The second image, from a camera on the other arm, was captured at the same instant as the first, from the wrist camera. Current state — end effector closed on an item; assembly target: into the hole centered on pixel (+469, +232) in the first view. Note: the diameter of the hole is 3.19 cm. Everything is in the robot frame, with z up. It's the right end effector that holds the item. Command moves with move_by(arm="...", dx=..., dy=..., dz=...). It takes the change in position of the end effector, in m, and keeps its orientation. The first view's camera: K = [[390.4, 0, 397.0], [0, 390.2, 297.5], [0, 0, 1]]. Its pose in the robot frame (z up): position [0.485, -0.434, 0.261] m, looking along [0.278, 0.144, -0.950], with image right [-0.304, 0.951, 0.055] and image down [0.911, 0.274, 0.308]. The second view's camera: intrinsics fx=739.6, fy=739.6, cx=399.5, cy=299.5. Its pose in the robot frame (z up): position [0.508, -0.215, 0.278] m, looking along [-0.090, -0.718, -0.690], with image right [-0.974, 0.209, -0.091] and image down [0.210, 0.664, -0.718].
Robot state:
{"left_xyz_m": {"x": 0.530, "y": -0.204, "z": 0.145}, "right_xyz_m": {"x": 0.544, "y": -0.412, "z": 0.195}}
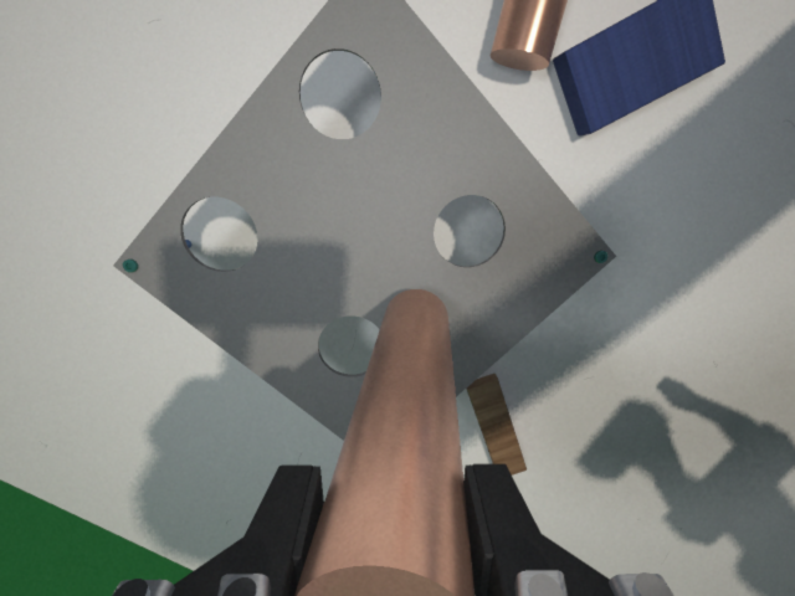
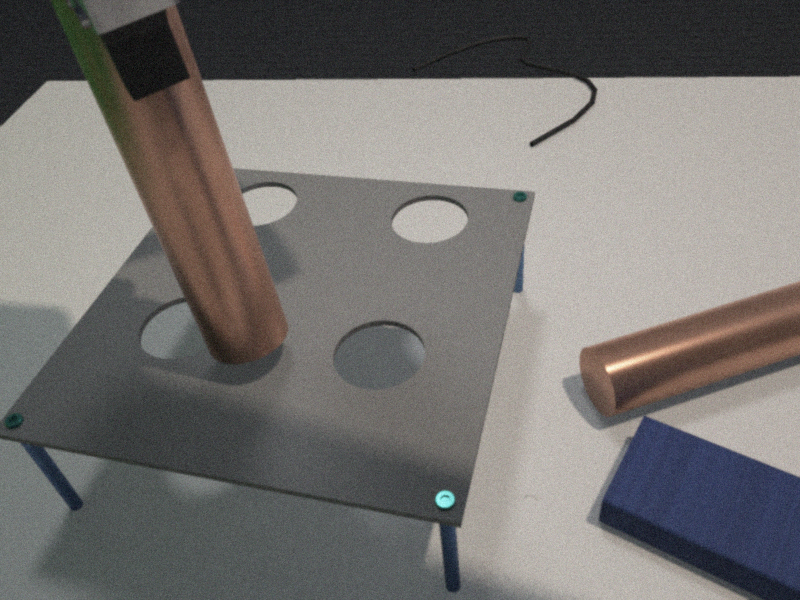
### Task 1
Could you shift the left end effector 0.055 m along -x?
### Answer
move_by(arm="left", dx=-0.055, dy=0.000, dz=0.000)
